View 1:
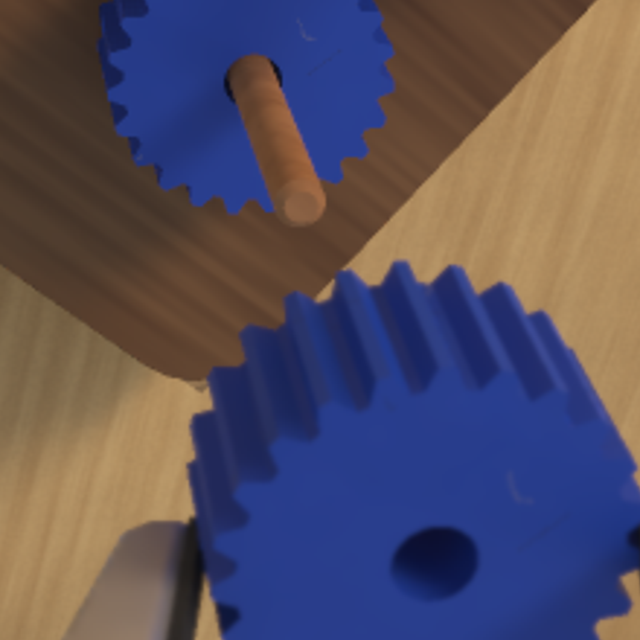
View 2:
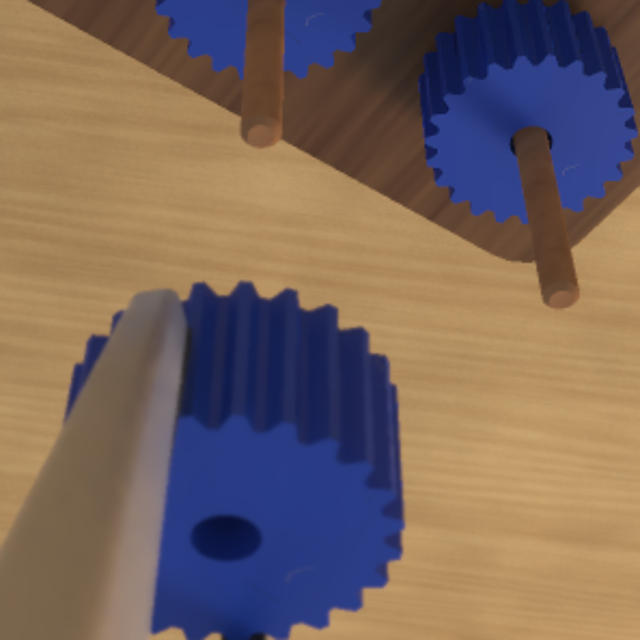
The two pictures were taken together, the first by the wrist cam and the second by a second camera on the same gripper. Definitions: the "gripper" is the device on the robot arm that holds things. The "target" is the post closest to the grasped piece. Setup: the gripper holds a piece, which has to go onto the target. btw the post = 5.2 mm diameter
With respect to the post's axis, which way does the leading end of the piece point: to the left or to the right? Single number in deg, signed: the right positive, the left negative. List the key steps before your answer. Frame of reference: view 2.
Leading end at (234, 401)
10 mm back along its center line: (229, 479)
If it were straight, that would be at (230, 479)
The difference has a component of 0.9 px to the left
At about 10.56 px/mm, that's 0.9 / 10.56 = 0.1 mm
Its back end leans asin(0.1 / 10) = 1° that way, so its leading end points to the right
So: 1
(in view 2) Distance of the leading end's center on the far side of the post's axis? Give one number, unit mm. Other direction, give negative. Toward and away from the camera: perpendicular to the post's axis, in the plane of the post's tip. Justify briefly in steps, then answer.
View 2: leading end at (234, 401), post at (260, 136)
View 1: leading end at (391, 444), post at (301, 207)
Let g be the gap along the axis, d the offset away from view 2's camera, and s the offset to the right in view 2
s ≈ -1.5 mm
In view 2 it looks 26.7 mm out along the axis: 0.6 g + 0.8 d + 0.01 s = 26.7
In view 1 it looks -0.1 mm across the axis (right is positive): 0.87 d + 0.5 s = -0.1
Solving: g = 43.5 mm, d = 0.7 mm
So: 0.7
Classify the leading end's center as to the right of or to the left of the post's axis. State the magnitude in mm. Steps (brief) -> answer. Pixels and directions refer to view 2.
Leading end at (234, 401), post at (260, 136)
Gap along the axis ≈ 43.2 mm
Pushed straight on, it lands at (248, 140)
Its miss has a component of 12.3 px to the left
Scale that way ≈ 8.14 px/mm
Offset = 12.3 / 8.14 = 1.5 mm
So: left, 1.5 mm
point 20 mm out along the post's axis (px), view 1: (336, 297)
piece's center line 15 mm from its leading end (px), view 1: (429, 549)
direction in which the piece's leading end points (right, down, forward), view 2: [-0.02, -0.60, 0.80]
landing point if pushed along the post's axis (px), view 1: (306, 221)
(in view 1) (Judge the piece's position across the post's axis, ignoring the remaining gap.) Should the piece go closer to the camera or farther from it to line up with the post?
Closer
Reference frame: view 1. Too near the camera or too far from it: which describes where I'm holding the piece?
Too far from it.
